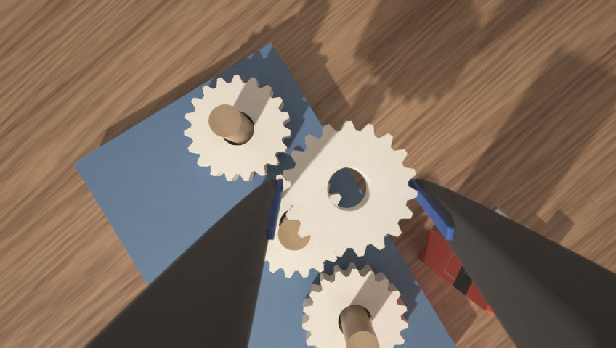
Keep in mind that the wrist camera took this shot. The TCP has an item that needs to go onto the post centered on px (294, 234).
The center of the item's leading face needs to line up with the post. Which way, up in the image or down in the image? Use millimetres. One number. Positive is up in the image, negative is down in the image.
-19.6
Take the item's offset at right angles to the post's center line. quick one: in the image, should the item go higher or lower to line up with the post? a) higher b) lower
b
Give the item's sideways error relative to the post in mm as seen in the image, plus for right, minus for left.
+21.6 mm
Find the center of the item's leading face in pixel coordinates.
(345, 187)
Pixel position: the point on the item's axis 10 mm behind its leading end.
(348, 189)
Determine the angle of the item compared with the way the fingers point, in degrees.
19°
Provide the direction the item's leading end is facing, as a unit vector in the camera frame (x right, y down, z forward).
[0.00, 0.00, 1.00]
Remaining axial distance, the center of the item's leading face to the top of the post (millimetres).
Hard to tell when looking along the axis: probably 0 to 5 mm. A side view would settle it.
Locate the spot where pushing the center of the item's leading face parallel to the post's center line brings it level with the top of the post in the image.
(345, 187)
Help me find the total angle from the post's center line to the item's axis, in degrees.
0°
